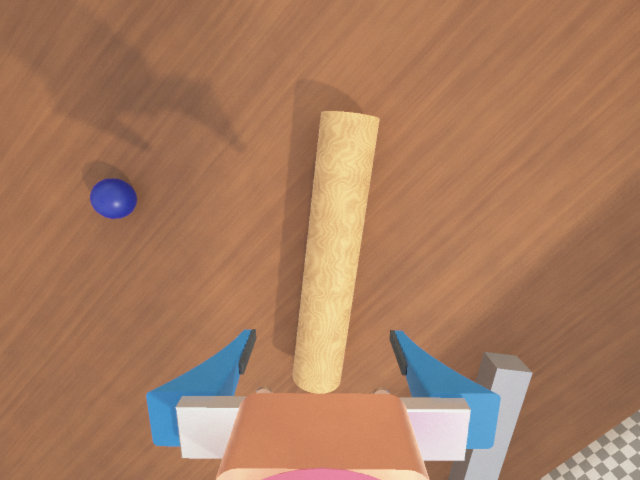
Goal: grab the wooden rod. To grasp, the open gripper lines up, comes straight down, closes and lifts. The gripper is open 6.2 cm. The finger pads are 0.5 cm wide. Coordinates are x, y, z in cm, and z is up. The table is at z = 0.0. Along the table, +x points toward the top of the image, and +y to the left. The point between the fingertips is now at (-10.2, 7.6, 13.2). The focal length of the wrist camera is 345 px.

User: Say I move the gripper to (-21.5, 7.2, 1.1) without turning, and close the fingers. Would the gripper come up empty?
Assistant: Yes

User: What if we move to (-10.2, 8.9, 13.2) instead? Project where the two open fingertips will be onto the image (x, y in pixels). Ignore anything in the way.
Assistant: (227, 333) and (360, 334)

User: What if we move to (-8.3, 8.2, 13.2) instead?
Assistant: (239, 295) and (376, 296)

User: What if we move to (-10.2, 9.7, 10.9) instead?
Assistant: (224, 311) and (341, 312)

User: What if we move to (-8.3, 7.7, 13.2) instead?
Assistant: (250, 296) and (388, 297)

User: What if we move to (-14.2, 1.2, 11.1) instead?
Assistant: (381, 379) and (494, 380)

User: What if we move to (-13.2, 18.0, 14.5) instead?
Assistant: (23, 407) and (159, 408)

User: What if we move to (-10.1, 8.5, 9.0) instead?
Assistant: (253, 295) and (360, 295)

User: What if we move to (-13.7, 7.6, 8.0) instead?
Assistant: (274, 340) and (371, 341)
